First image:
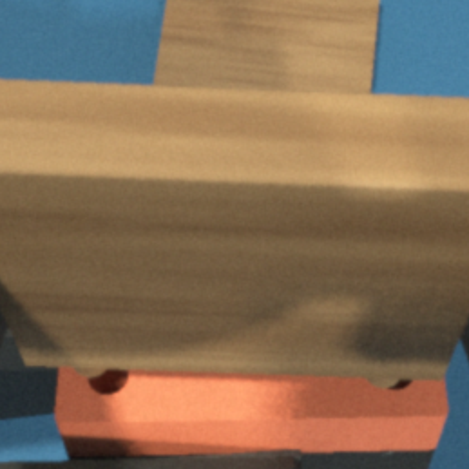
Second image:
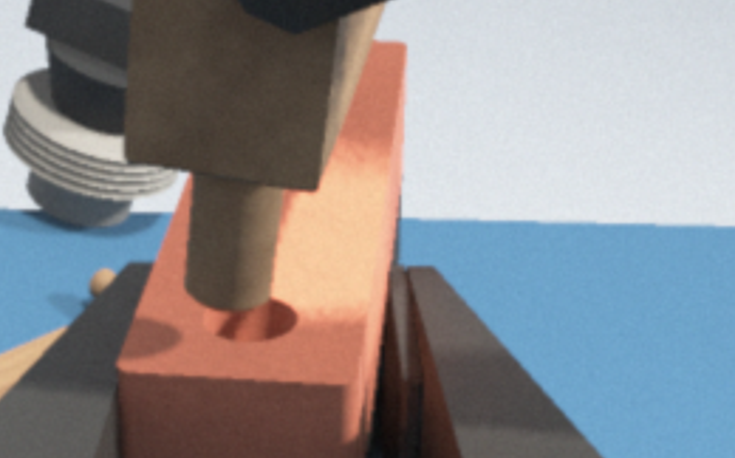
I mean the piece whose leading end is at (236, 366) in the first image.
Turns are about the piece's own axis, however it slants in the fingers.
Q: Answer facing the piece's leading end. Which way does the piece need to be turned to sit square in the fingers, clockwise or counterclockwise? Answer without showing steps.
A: clockwise

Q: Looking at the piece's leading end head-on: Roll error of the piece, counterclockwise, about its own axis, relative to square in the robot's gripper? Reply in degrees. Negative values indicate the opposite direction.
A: 2.1
